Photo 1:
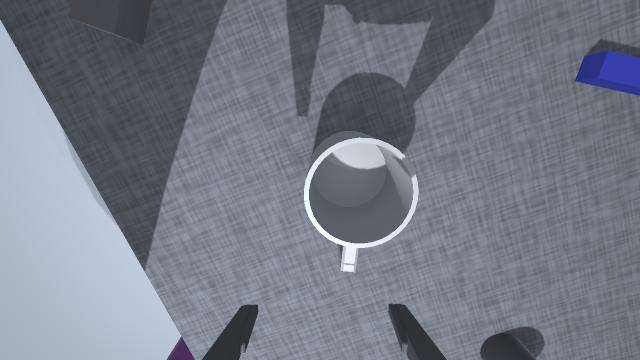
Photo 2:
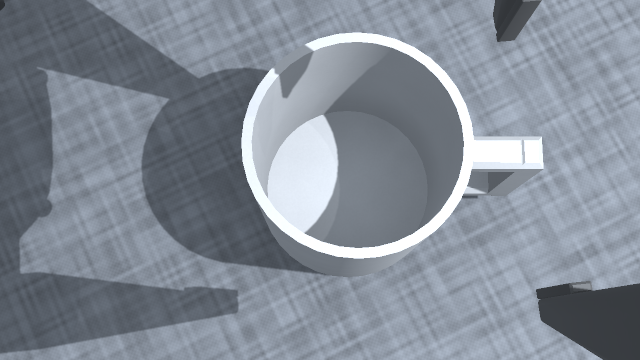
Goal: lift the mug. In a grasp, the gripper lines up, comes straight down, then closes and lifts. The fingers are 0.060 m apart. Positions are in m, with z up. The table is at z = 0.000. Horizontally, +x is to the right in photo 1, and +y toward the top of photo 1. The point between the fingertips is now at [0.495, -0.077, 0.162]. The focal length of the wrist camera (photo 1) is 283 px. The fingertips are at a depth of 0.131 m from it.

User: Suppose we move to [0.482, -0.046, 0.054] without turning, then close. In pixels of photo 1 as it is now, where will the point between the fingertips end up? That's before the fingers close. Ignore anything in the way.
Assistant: [307, 185]

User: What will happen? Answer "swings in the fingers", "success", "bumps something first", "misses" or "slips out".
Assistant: success

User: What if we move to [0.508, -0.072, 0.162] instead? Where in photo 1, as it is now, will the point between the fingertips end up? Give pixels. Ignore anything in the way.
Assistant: [352, 296]

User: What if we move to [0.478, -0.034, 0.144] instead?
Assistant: [288, 205]
